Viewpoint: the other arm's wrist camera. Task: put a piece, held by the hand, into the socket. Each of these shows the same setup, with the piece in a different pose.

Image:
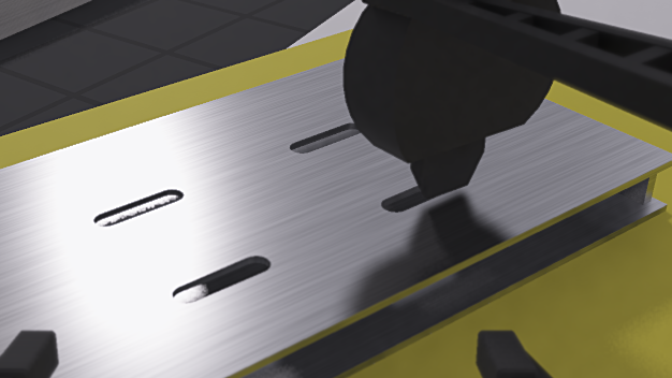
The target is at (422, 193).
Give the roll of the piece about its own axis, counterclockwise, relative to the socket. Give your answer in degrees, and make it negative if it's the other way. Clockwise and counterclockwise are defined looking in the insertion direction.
-1

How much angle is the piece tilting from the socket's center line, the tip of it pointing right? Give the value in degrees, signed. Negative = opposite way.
0

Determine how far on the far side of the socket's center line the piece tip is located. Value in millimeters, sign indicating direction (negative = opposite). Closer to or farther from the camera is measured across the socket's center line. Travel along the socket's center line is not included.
-1.0
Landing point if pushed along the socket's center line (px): (445, 196)
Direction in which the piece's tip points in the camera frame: [0.02, 0.83, 0.56]

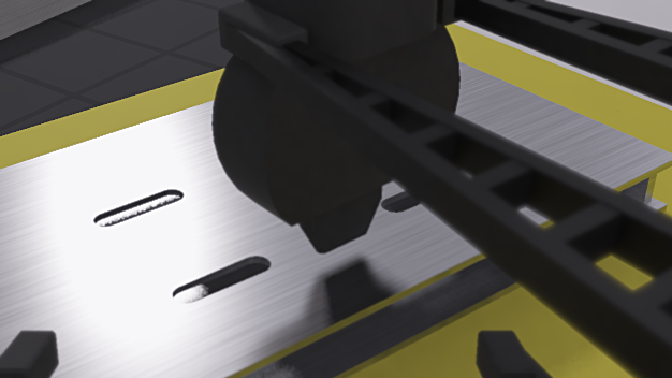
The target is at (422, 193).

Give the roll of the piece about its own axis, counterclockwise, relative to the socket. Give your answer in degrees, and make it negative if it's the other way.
2

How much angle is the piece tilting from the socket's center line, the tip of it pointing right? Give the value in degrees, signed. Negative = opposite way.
0

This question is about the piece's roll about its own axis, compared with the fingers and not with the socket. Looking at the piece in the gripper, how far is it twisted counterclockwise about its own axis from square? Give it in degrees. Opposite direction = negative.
2

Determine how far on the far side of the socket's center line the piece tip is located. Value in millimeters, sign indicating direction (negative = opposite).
-26.2
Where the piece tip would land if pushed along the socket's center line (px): (341, 254)
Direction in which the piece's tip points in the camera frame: [0.03, 0.79, 0.61]

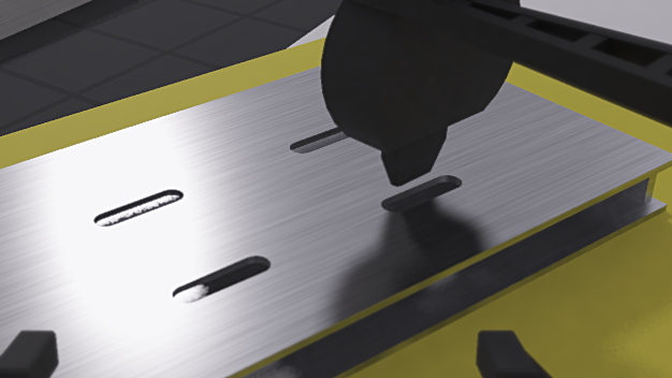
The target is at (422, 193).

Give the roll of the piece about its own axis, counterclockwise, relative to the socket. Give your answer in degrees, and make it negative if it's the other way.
9

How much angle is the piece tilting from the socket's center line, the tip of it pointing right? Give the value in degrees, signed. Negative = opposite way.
-3

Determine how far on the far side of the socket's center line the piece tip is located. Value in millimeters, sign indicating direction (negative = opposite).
2.9
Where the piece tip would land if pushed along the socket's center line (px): (410, 186)
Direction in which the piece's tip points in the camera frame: [-0.03, 0.81, 0.58]

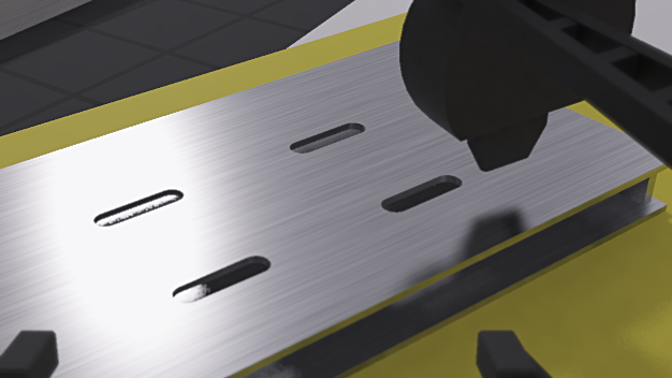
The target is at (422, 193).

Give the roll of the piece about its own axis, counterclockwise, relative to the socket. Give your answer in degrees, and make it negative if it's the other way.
-8

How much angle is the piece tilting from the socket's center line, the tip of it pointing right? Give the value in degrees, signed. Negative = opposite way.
0

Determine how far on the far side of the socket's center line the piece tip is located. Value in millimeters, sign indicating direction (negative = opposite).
4.1
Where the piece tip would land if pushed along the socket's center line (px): (500, 189)
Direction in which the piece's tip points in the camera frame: [0.05, 0.76, 0.65]

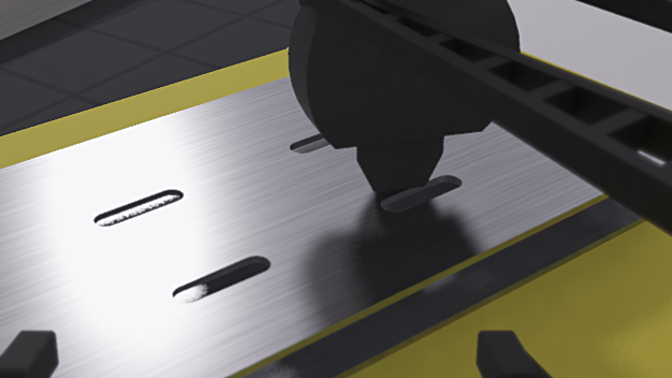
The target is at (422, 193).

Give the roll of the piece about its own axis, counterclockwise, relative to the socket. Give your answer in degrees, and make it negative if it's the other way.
-22

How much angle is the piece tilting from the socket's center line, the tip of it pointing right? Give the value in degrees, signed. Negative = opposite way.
1

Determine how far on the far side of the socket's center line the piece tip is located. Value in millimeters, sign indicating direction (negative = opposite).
1.7
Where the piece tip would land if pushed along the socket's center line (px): (399, 188)
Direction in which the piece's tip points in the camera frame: [0.03, 0.86, 0.51]

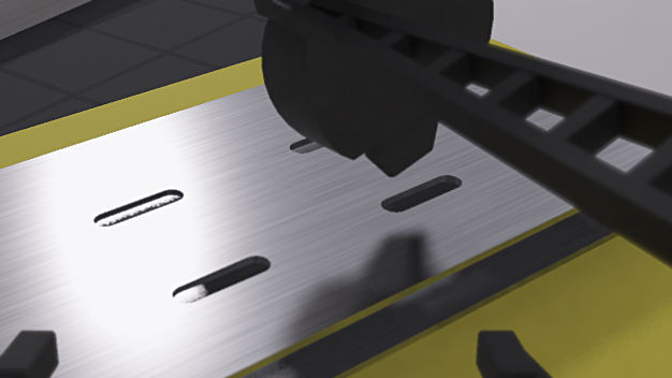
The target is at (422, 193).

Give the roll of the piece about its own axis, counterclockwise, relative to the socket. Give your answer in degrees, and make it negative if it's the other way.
0

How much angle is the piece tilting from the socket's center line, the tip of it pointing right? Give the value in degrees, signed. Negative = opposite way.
14

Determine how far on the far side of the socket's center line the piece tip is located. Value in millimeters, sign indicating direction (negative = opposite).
-3.0
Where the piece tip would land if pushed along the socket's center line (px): (408, 199)
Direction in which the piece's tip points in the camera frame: [0.28, 0.70, 0.65]
